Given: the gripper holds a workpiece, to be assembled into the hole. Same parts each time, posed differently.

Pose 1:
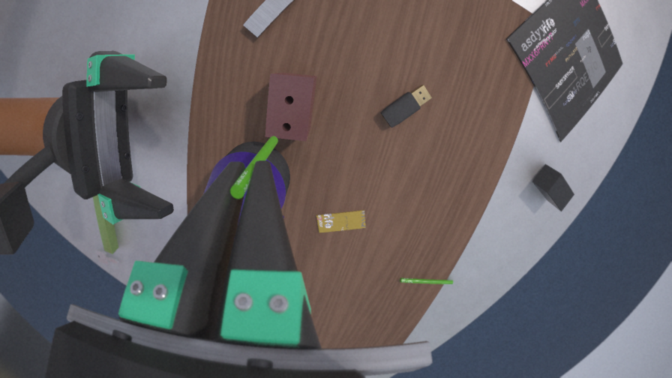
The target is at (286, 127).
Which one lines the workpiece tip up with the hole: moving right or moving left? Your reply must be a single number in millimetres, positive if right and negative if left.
3.3
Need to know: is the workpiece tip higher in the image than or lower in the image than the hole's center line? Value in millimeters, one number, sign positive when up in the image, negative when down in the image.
-1.7
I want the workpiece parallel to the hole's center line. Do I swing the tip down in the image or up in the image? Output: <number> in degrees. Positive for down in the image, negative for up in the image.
0
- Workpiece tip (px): (273, 140)

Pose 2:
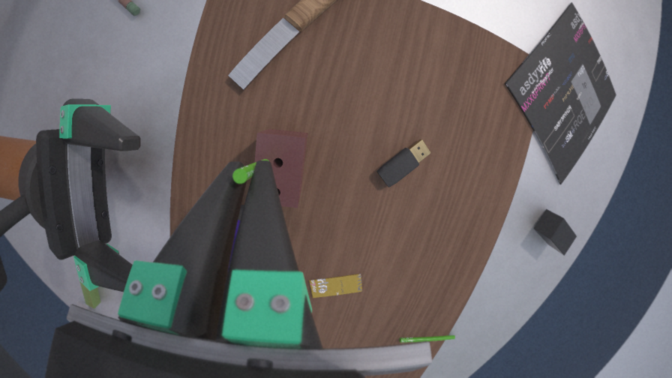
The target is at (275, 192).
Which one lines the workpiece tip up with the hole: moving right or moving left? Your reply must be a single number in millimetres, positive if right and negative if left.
4.8
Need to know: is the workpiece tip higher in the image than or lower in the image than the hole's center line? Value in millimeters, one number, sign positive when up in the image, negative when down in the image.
16.9
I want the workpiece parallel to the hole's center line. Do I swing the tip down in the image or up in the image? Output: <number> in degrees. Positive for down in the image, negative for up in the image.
-7
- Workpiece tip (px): (265, 163)

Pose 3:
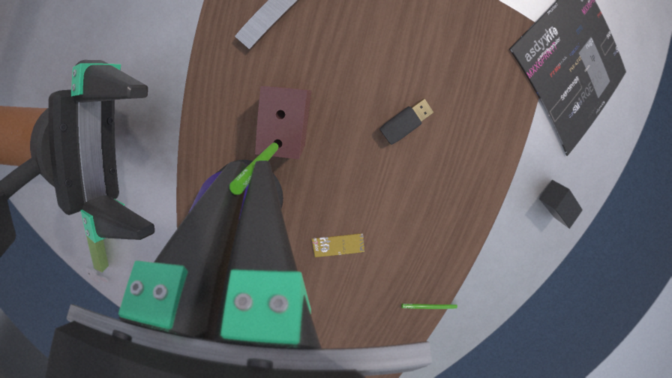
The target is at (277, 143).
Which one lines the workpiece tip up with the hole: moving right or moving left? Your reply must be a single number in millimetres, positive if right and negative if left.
0.0
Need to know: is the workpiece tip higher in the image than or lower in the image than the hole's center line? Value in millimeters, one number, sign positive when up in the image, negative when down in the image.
0.2
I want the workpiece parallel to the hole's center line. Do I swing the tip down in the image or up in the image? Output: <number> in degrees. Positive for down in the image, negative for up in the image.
0
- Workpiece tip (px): (274, 147)

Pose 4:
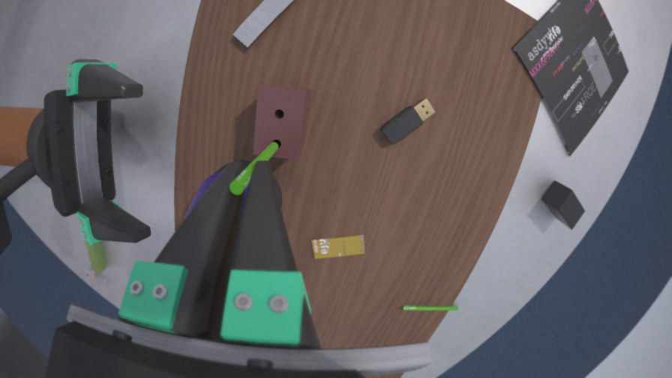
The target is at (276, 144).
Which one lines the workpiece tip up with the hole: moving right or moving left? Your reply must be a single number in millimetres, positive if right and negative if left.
0.0
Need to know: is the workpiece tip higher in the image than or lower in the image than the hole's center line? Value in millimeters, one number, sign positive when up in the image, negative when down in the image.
0.0
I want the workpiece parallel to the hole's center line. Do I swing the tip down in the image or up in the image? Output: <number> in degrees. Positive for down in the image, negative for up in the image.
0
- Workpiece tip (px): (274, 146)

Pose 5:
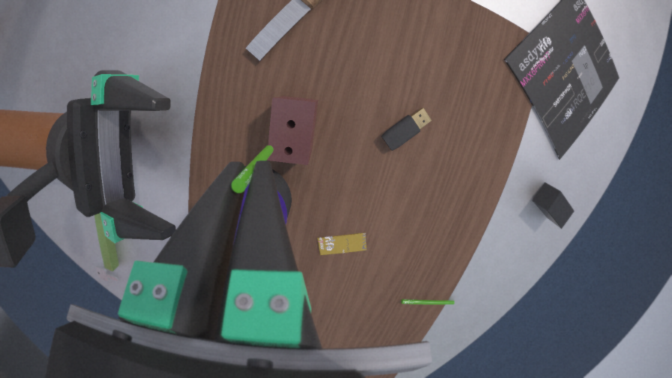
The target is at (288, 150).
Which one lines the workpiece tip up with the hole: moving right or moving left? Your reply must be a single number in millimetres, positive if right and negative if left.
6.9
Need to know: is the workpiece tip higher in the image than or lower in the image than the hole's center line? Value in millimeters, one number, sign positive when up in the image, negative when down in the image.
6.4
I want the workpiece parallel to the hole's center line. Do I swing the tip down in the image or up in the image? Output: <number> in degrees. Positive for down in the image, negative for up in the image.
-2
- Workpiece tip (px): (269, 149)

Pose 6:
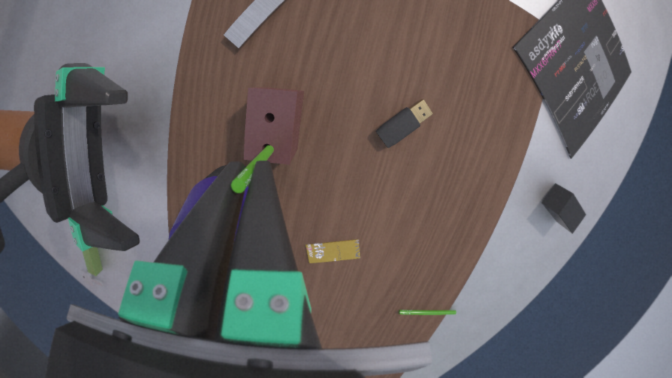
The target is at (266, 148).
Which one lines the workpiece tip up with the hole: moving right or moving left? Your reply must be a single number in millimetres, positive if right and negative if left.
-1.6
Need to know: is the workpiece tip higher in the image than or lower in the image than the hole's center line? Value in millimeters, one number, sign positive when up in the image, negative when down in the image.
-0.5
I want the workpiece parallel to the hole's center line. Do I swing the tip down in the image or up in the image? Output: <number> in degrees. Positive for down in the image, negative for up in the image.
-3
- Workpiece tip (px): (269, 149)

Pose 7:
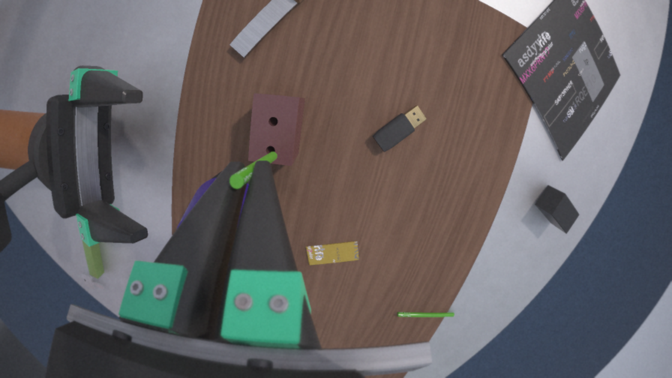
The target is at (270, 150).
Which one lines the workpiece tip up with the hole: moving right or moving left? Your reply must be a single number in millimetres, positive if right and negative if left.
-3.5
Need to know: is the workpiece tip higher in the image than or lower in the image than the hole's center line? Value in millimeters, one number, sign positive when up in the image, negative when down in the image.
-1.3
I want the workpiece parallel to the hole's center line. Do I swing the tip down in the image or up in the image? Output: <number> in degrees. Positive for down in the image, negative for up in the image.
-4
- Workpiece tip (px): (272, 156)

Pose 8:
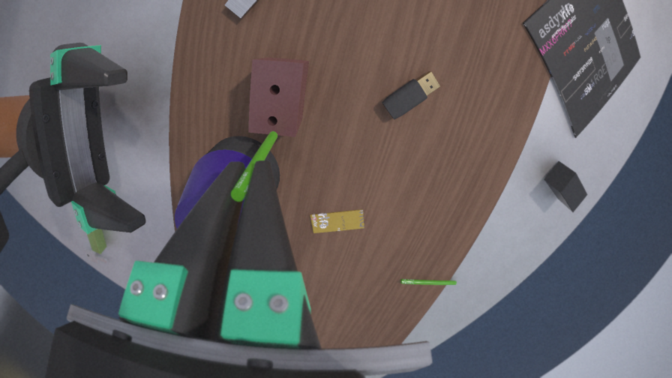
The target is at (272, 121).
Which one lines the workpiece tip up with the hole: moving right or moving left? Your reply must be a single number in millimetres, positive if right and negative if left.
-0.5
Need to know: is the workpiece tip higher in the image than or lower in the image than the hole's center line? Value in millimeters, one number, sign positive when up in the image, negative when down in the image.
-7.4
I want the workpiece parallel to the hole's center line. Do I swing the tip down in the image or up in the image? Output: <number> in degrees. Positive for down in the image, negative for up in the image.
0
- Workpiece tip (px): (273, 135)
